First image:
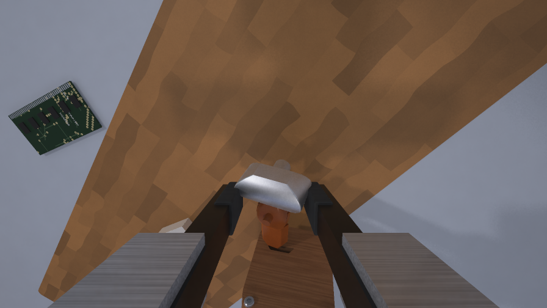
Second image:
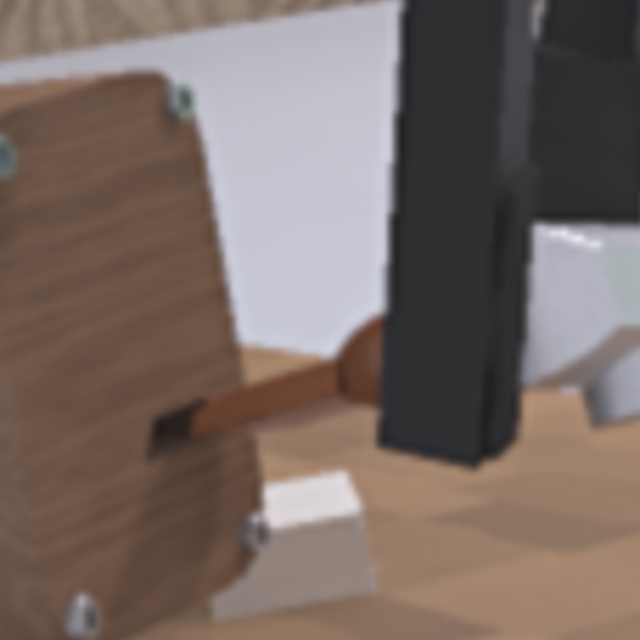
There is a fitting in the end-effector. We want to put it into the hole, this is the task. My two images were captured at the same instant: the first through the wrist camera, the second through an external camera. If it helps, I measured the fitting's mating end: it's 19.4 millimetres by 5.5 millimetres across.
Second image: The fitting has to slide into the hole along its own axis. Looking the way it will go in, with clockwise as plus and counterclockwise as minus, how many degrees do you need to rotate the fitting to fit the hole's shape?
-12°
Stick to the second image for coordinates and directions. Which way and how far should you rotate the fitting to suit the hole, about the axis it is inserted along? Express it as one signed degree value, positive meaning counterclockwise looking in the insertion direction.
+12°
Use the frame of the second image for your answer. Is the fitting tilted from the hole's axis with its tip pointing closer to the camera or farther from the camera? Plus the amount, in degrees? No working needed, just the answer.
closer, 1 deg
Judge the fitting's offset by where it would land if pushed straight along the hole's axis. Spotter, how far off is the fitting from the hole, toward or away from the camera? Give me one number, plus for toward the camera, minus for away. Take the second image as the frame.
-5.2 mm
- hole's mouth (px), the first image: (280, 248)
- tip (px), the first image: (273, 244)
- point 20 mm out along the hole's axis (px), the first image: (283, 226)
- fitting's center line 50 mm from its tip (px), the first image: (273, 196)
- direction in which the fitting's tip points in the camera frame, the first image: [0.00, 0.80, 0.60]
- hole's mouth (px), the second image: (182, 428)
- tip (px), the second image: (212, 423)
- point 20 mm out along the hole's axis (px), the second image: (310, 420)
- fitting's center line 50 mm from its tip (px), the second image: (527, 323)
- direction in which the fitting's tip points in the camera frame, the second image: [-0.88, 0.26, 0.41]
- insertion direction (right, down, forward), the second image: [-0.90, 0.05, 0.43]
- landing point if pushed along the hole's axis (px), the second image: (204, 424)
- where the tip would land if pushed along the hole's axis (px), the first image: (273, 246)
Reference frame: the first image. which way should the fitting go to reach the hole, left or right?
right
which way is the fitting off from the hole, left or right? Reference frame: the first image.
left
